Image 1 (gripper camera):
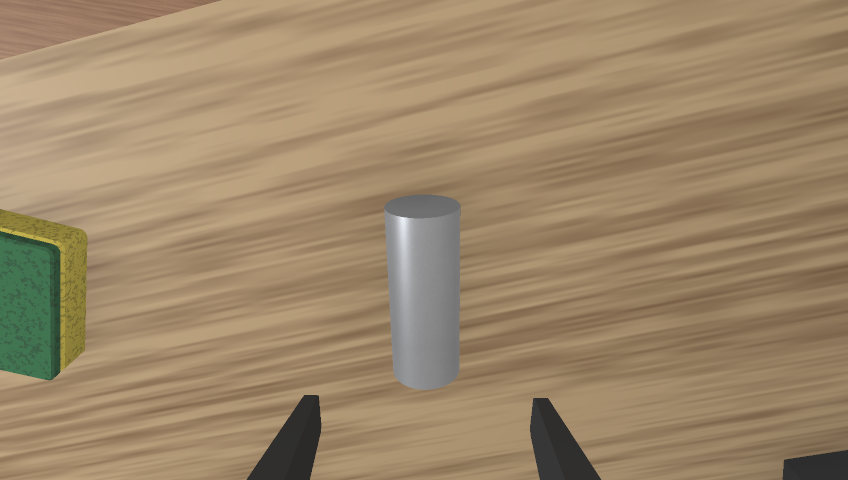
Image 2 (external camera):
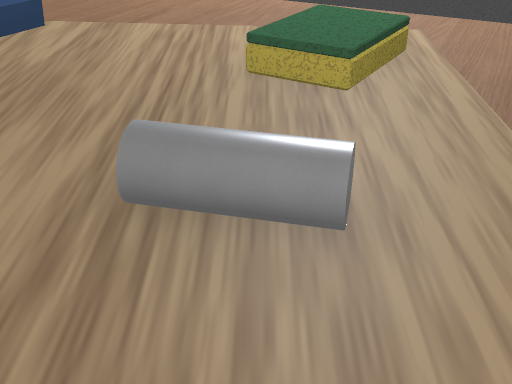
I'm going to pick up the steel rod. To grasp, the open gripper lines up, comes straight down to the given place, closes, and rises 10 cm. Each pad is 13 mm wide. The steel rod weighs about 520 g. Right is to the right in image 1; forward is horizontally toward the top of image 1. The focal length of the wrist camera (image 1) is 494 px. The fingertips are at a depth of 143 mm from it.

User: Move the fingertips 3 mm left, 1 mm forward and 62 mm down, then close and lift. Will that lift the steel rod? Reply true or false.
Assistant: false

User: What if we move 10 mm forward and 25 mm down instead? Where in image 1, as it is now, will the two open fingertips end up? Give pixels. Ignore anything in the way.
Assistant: [333, 334] and [519, 337]

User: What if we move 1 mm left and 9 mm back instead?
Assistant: [317, 435] and [524, 438]
